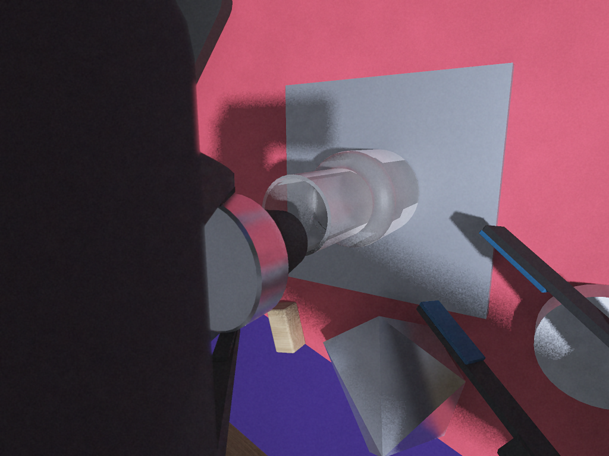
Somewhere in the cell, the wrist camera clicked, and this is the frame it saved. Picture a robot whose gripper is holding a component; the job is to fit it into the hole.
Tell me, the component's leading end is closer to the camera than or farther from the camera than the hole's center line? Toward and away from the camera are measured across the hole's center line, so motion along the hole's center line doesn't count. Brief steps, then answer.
Leading end at (282, 239), hole at (294, 216)
Gap along the axis ≈ 9.4 mm
Pushed straight in, it lands at (295, 234)
Its miss has a component of 5.1 px farther from the camera
Scale that way ≈ 1.86 px/mm
Offset = 5.1 / 1.86 = 2.7 mm
=> Farther
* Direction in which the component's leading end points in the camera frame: [0.54, -0.19, 0.82]
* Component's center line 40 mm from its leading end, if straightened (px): (212, 265)
